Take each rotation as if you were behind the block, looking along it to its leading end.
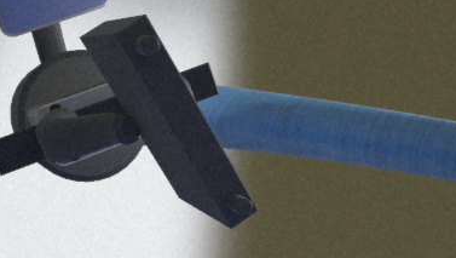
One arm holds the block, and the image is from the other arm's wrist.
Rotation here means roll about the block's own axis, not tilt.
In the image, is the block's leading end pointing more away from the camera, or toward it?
Toward
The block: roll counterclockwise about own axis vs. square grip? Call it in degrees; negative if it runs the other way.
-12
